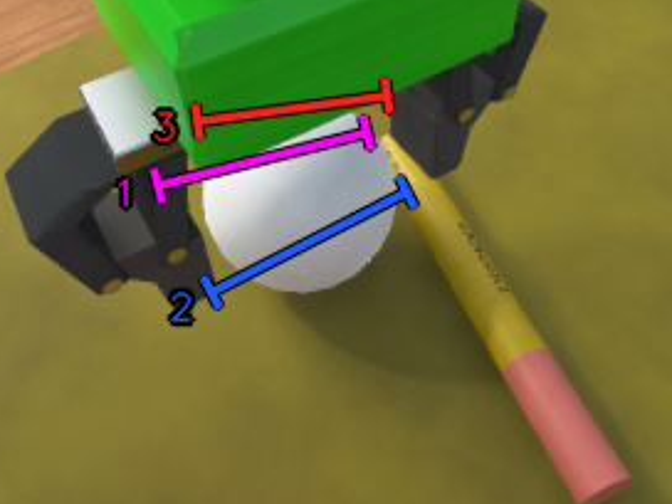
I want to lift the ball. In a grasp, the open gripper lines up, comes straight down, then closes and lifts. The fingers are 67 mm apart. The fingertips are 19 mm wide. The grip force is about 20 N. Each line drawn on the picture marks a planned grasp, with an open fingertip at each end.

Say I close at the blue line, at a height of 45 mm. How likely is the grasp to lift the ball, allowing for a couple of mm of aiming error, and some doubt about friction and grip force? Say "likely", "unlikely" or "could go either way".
unlikely
